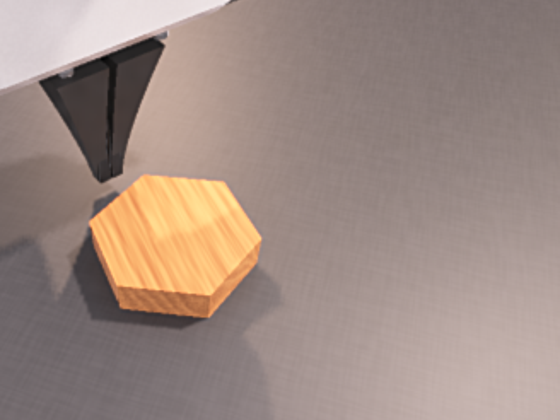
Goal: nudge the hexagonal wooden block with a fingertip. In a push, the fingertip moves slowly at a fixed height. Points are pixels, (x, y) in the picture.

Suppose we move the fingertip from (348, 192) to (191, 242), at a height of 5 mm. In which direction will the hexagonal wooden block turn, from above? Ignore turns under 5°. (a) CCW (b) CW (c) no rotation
c
